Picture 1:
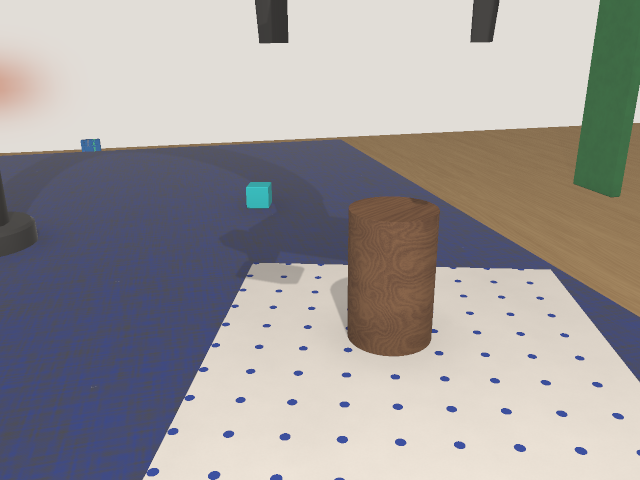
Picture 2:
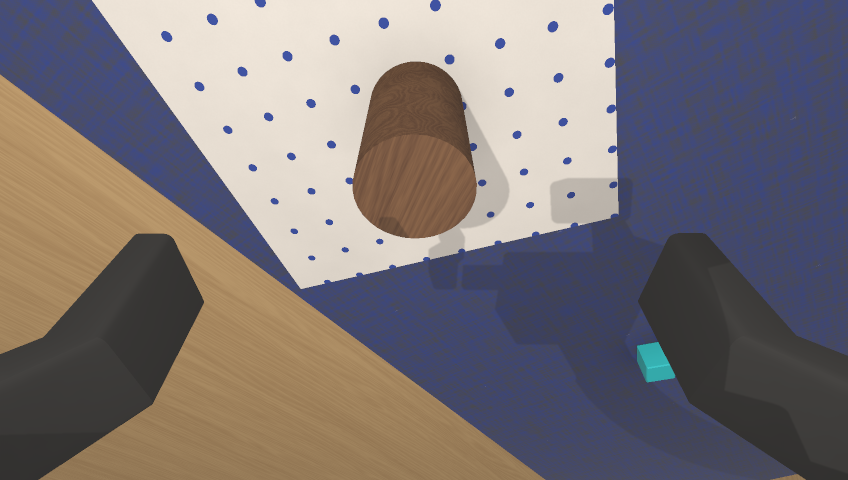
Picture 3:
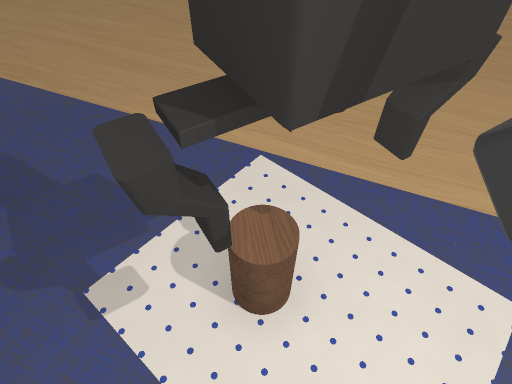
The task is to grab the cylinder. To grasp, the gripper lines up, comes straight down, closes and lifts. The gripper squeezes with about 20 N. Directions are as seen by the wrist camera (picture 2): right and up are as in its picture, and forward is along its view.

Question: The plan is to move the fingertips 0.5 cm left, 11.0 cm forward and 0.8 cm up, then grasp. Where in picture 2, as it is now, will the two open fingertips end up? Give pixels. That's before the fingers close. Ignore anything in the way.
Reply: (308, 238) and (516, 237)

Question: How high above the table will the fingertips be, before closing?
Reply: 9.3 cm

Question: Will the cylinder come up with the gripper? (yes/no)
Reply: no

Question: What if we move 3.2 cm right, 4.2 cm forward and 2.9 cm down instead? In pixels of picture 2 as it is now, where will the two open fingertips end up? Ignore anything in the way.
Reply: (368, 357) and (682, 357)
